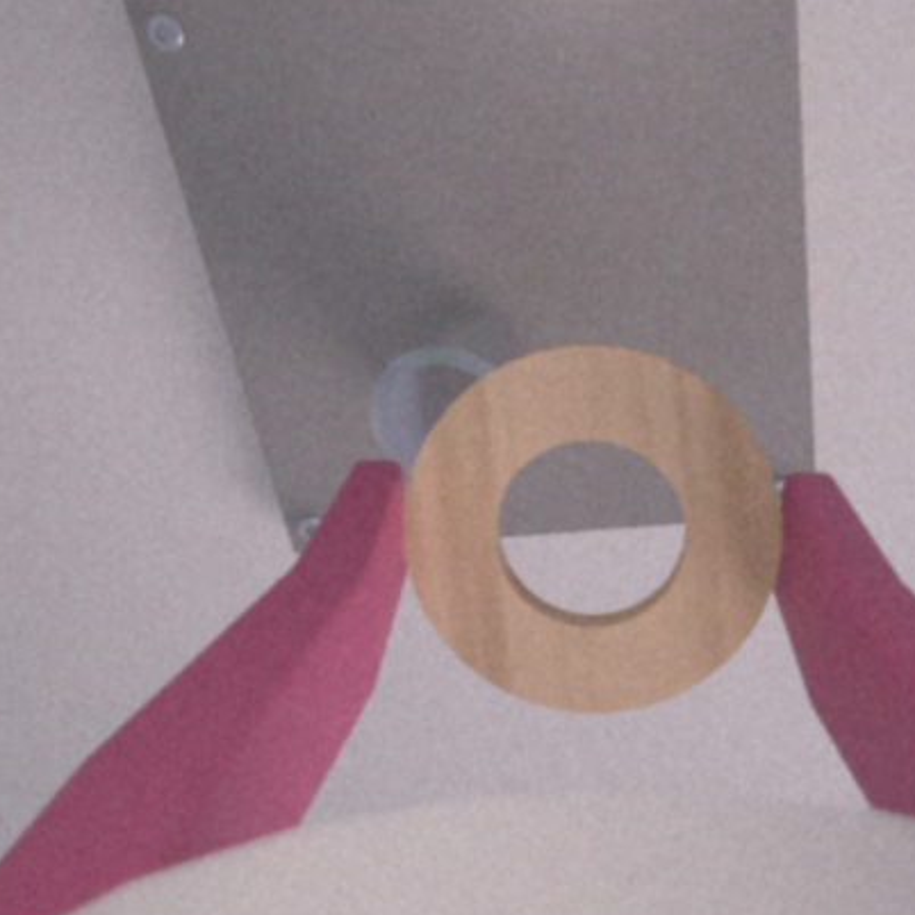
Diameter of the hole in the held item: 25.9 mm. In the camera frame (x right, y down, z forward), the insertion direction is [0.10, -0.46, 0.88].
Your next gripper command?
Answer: Tilt the held item's tail end 3.2° right and 17.4° away from the camera, pivoting on its leading end. Shift the held item 24.3 mm left and 1.7 mm toward the camera. Then push it straight on.
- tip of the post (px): [443, 425]
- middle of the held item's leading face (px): [591, 525]
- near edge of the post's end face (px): [455, 366]
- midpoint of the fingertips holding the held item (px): [590, 528]
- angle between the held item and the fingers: 14.9°
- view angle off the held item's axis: 14.9°
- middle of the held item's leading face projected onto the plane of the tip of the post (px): [596, 474]
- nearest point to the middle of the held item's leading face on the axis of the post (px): [423, 472]
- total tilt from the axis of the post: 17.7°
